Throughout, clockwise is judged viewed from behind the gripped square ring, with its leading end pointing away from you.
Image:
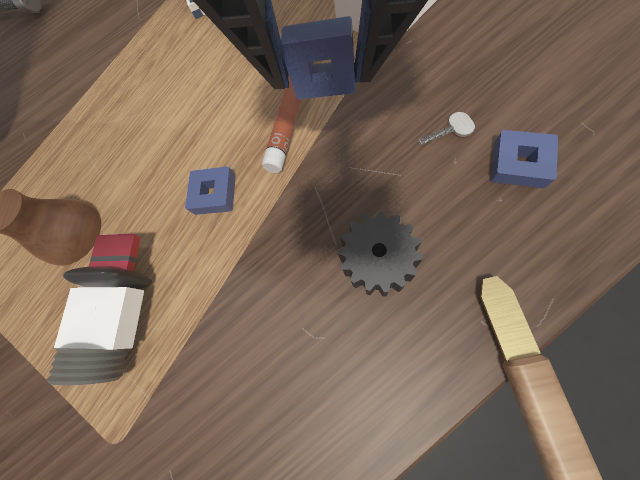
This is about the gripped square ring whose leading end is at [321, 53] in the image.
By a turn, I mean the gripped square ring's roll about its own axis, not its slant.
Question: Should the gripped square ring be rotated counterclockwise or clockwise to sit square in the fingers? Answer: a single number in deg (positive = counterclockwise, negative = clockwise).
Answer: -7
